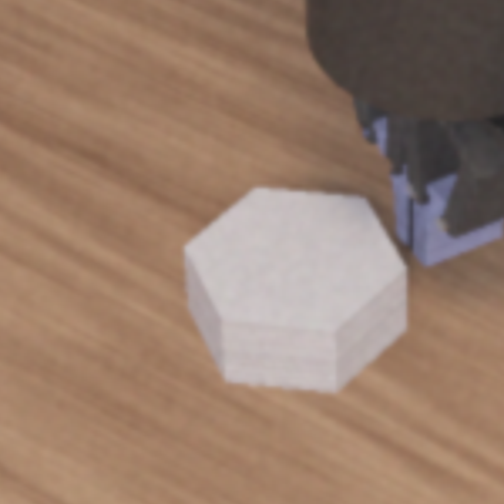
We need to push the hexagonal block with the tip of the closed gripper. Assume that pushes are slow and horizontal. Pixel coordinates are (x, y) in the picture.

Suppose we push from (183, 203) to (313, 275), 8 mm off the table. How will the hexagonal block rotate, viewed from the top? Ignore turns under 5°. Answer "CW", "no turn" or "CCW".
CW

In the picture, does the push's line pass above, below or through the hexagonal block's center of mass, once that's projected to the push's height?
Above it

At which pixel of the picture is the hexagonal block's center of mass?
(295, 288)

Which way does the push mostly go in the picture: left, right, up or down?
right
